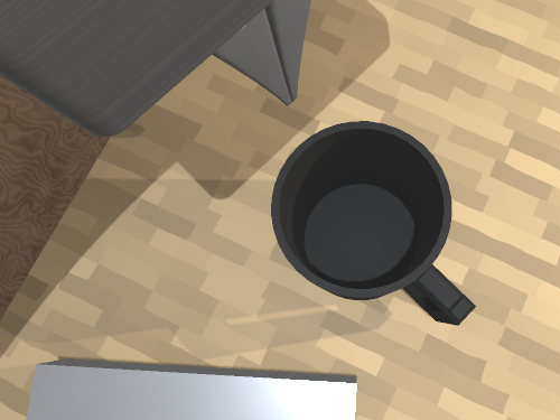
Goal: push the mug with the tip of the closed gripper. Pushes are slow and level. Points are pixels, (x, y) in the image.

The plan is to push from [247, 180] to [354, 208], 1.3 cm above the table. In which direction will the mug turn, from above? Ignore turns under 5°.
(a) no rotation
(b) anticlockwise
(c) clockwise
c

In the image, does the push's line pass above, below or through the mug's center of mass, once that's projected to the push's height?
Above it

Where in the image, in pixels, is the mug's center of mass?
[368, 235]

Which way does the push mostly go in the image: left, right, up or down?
right
